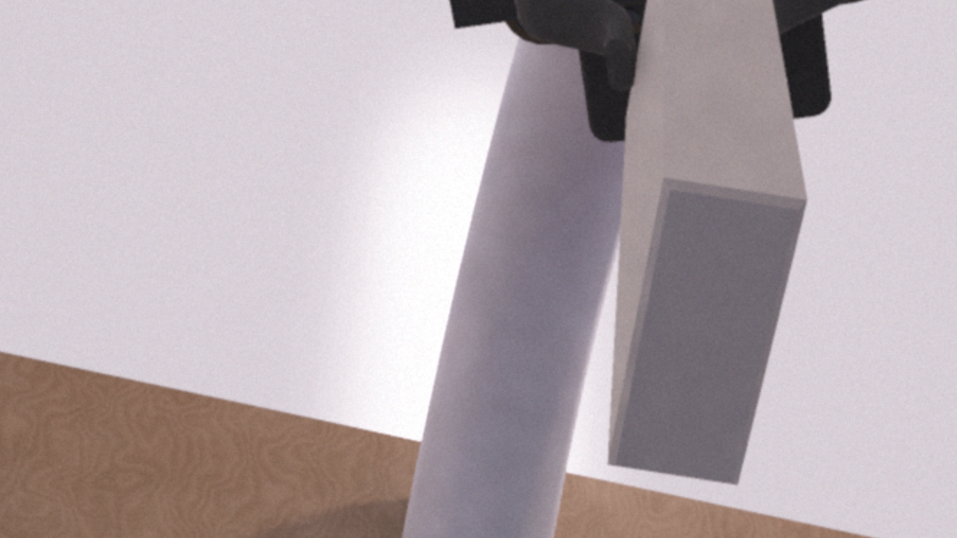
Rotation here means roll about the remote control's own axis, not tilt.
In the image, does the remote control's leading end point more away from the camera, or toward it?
toward

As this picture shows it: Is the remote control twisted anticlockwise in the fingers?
no
